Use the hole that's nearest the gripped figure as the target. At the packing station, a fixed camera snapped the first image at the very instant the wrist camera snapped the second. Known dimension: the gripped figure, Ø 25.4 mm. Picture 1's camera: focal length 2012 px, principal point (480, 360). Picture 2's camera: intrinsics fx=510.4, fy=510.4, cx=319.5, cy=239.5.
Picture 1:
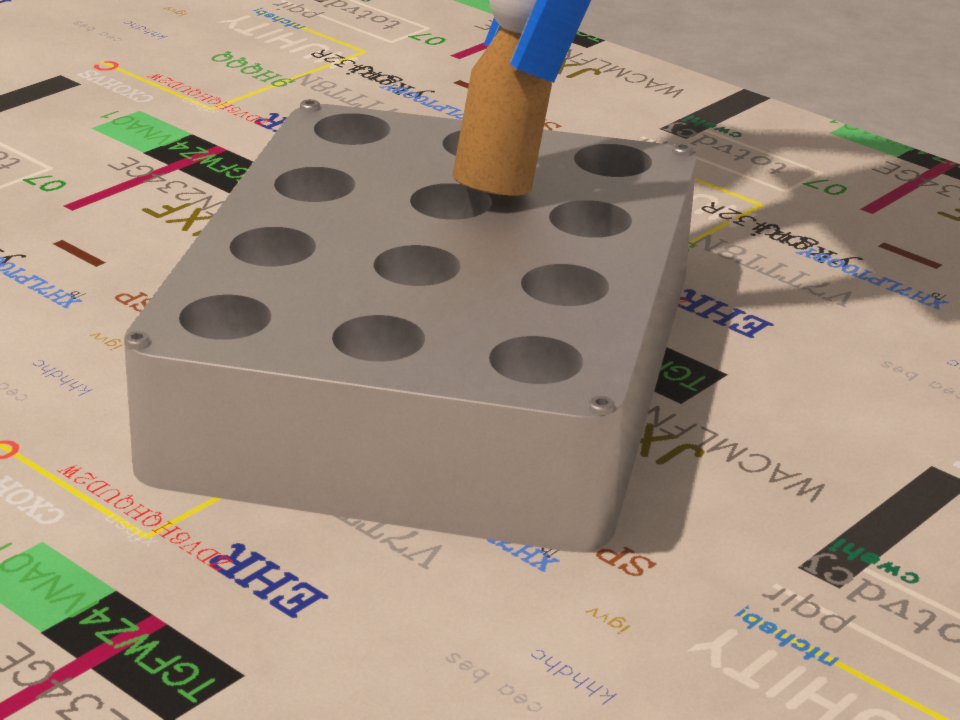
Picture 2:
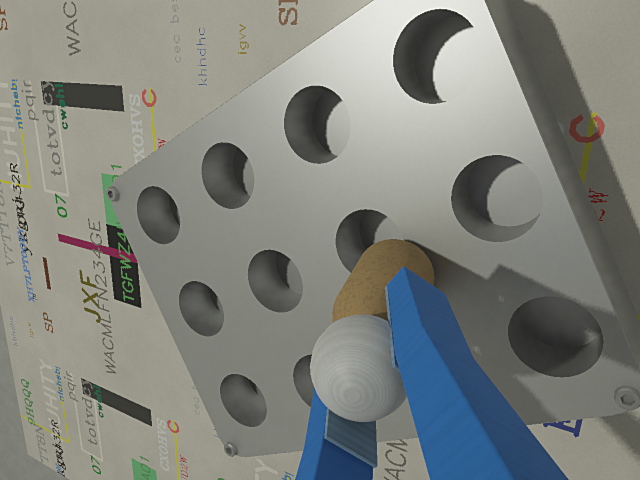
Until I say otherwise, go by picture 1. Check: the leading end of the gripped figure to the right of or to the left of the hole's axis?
right
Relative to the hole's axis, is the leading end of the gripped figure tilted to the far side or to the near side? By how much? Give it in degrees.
near side, 12 deg
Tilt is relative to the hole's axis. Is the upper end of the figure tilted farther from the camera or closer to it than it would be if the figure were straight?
farther
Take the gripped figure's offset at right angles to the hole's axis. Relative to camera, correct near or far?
Near
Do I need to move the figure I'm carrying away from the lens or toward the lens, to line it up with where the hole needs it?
I need to move it toward the lens.
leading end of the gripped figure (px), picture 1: (491, 183)
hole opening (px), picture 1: (451, 201)
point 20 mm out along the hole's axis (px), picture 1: (452, 143)
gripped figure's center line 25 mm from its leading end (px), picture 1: (506, 106)
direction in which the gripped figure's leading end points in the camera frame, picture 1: [-0.18, 0.93, 0.32]
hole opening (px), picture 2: (369, 246)
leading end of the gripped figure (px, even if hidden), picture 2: (394, 276)
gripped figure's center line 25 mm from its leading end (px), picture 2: (383, 305)
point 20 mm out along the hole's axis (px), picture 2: (342, 263)
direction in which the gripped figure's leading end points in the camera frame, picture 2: [0.26, -0.27, 0.93]
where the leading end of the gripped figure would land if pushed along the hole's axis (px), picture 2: (399, 271)
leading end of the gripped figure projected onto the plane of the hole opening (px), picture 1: (491, 196)
